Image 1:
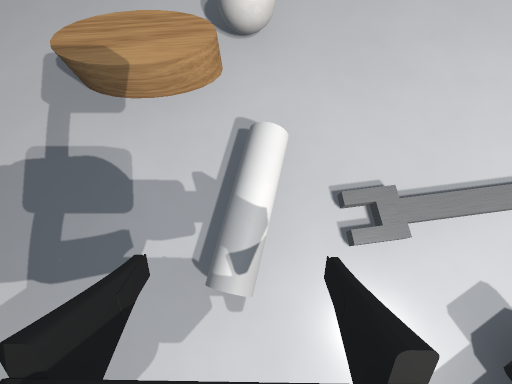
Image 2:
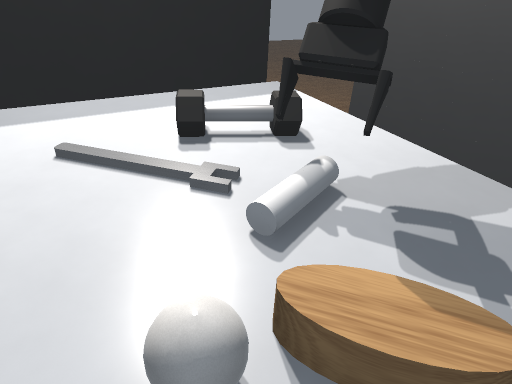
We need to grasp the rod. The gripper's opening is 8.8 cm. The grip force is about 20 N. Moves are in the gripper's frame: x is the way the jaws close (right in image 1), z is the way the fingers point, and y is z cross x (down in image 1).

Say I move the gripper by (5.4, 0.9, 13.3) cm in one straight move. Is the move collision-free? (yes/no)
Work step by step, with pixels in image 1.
Path of the gripper's tip: (236, 266) to (300, 187)
Height above the table: 7.4 cm to -3.4 cm
After 7.5 cm, a finger hits the rod at (221, 227).
Answer: no

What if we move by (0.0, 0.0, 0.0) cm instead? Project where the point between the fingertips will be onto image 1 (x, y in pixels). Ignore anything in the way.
(236, 266)

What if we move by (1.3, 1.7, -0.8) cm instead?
(262, 304)

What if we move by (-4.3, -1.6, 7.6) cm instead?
(188, 182)

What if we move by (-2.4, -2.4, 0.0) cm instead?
(183, 222)
